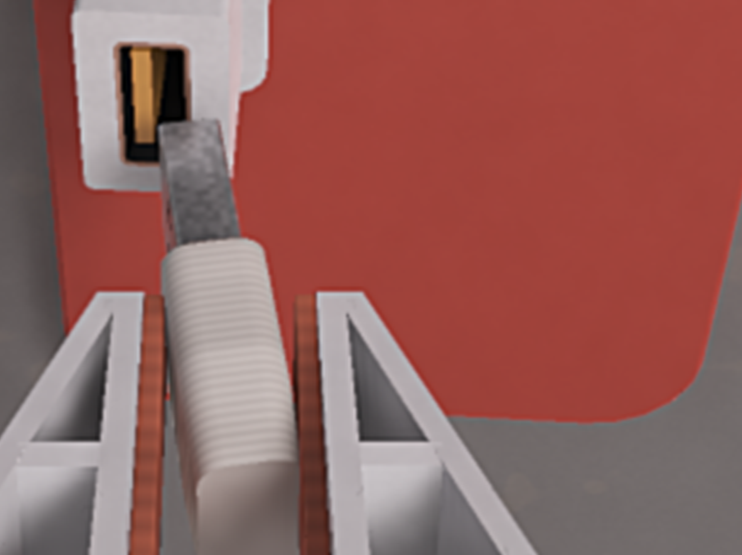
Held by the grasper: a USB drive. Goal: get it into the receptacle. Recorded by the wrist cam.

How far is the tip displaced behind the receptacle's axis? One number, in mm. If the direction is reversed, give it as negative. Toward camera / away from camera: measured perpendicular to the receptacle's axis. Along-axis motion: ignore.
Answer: 4.8
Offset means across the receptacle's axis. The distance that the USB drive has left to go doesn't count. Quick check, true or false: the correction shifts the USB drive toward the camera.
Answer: True
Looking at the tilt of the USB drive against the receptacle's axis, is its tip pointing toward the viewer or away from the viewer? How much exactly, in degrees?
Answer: 0 degrees
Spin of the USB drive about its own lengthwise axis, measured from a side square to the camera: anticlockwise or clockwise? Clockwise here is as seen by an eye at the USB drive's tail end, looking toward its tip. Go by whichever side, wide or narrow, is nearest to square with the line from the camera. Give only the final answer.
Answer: Clockwise
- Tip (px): (190, 173)
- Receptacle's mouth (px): (154, 106)
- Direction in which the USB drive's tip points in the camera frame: [-0.15, -0.64, 0.76]
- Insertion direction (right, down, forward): [0.07, -0.62, 0.78]
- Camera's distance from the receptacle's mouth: 14.4 cm
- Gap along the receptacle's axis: 1.8 mm
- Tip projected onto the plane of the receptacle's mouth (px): (192, 155)
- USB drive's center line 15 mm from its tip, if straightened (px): (171, 336)
